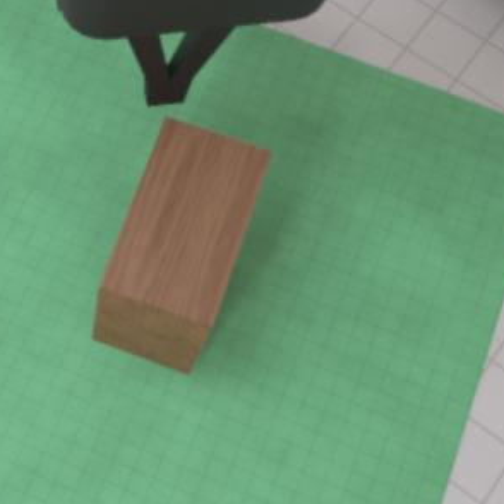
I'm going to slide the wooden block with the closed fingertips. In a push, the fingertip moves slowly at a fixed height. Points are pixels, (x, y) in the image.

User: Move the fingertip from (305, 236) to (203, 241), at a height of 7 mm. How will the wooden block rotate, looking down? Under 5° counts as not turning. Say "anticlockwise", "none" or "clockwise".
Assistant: anticlockwise
